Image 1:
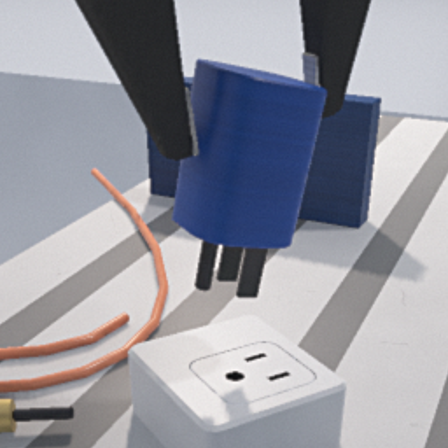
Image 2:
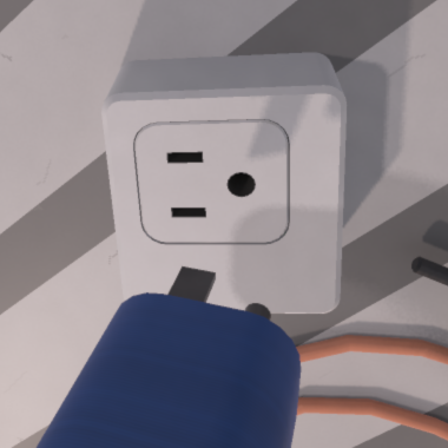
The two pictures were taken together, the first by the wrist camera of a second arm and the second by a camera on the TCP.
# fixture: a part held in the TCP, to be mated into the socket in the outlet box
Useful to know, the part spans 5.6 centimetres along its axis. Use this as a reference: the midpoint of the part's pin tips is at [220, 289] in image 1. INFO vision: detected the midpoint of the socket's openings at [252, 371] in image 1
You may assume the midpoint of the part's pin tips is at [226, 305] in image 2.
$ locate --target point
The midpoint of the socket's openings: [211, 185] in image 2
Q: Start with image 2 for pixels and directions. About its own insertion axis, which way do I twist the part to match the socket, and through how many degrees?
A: Counterclockwise, through 4 degrees.
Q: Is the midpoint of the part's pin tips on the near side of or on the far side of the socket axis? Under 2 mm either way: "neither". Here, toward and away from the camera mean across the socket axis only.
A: far side
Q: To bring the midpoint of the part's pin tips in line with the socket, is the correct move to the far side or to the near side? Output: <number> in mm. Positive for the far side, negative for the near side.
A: -13.4
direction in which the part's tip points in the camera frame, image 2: [0.35, -0.39, 0.86]
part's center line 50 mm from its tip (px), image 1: [256, 101]
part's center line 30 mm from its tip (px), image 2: [179, 432]
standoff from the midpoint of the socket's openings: 20.9 mm
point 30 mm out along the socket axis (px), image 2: [205, 272]
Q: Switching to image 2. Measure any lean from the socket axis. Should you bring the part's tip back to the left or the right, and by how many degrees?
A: The left, 12°
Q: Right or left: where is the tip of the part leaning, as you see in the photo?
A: right
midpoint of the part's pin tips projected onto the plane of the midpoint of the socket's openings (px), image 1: [220, 353]
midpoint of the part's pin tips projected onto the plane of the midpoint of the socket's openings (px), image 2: [227, 242]
